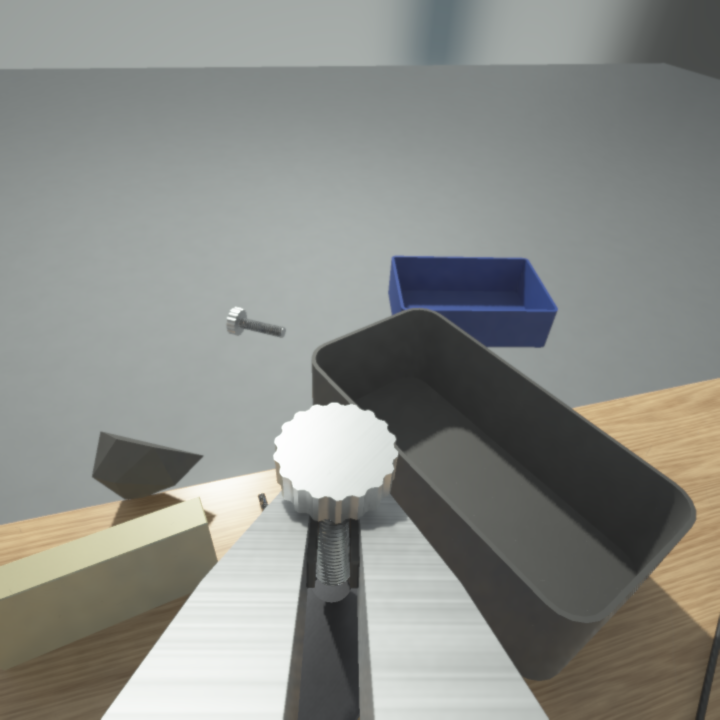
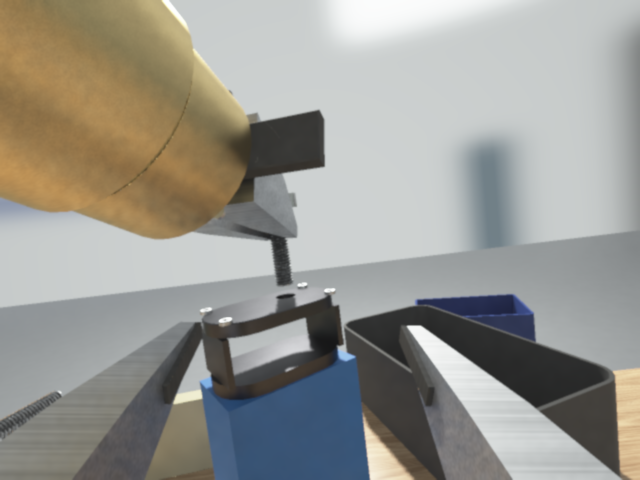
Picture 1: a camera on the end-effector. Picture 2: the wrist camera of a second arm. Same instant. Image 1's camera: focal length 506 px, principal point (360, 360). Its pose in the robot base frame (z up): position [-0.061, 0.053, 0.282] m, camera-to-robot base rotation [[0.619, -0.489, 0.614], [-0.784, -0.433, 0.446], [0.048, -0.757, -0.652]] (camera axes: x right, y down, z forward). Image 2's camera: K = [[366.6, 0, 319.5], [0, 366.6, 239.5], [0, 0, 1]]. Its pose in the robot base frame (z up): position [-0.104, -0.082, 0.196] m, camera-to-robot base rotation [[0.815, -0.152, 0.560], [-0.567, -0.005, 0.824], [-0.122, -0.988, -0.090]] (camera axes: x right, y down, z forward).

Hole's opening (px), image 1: (331, 581)
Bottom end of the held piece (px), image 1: (333, 568)
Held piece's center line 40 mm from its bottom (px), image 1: (335, 473)
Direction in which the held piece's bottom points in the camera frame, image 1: [-0.05, 0.76, 0.65]
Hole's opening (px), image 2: (285, 296)
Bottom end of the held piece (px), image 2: (284, 284)
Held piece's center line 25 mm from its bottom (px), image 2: (278, 238)
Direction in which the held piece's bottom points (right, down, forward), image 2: [0.12, 0.99, 0.09]
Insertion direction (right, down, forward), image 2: [0.12, 0.99, 0.09]
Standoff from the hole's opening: 6 mm
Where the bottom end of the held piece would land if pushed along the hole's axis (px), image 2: (286, 295)
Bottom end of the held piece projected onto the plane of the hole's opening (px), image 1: (332, 580)
